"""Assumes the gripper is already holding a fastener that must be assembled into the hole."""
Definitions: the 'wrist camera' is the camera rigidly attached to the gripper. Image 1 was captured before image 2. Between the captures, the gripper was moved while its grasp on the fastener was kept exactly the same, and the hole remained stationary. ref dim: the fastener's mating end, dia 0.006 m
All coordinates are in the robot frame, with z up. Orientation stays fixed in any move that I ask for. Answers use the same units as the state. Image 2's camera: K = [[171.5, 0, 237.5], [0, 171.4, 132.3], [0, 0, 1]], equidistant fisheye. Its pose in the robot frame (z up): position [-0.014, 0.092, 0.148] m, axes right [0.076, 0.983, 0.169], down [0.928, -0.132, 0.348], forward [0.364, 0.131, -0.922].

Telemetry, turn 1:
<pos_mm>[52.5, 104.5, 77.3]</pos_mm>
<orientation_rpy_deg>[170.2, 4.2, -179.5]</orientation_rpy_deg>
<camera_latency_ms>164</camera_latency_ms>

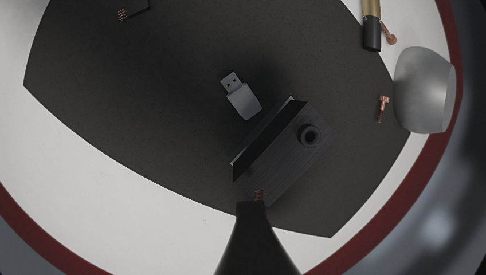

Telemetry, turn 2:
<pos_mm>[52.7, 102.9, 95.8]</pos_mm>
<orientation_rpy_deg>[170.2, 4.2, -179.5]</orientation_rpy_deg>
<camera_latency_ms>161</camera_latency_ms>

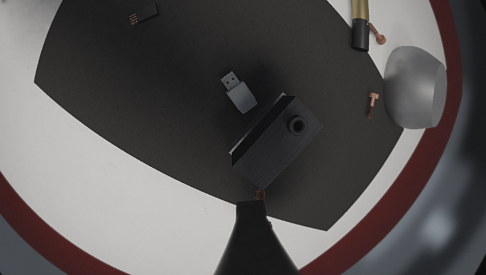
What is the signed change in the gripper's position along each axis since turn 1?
[0.2, -1.6, 18.5]

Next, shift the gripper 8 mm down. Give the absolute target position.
[52.7, 102.9, 87.8]
